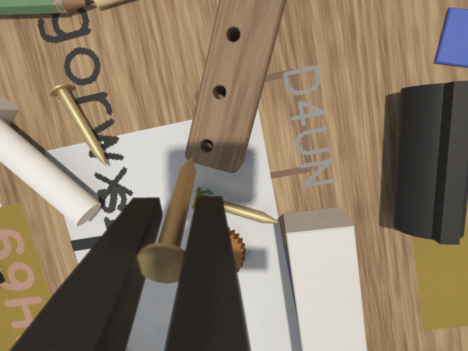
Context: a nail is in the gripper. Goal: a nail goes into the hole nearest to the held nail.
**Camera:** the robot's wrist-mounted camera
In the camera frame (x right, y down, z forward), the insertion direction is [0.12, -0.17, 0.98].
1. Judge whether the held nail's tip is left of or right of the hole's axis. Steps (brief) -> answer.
Tip at (191, 158), hole at (206, 145)
Gap along the axis ≈ 37.2 mm
Pushed straight in, it lands at (211, 149)
Its miss has a component of 4.8 px right
Scale that way ≈ 2.03 px/mm
Offset = 4.8 / 2.03 = 2.4 mm
Answer: Right
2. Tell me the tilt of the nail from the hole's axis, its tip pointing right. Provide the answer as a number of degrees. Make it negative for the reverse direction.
-6
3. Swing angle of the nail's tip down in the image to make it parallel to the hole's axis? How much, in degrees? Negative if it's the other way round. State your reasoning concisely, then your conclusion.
Tip at (191, 158)
30 mm back along its center line: (177, 213)
If it were straight, that would be at (160, 172)
The difference has a component of 42.5 px down in the image
At about 3.61 px/mm, that's 42.5 / 3.61 = 11.8 mm
Its back end leans asin(11.8 / 30) = 23° that way, so its tip points up in the image
Answer: 23
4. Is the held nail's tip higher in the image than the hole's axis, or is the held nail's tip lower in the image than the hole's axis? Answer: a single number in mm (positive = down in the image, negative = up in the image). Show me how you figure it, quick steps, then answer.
Tip at (191, 158), hole at (206, 145)
Gap along the axis ≈ 37.2 mm
Pushed straight in, it lands at (211, 149)
Its miss has a component of 3.5 px down in the image
Scale that way ≈ 2.06 px/mm
Offset = 3.5 / 2.06 = 1.7 mm
Answer: 1.7
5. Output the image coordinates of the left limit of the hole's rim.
(200, 145)
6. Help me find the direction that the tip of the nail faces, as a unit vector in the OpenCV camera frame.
[0.00, -0.54, 0.84]
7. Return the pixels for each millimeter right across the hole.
2.0
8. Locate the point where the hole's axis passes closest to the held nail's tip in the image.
(184, 154)
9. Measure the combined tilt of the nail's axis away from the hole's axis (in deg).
24°
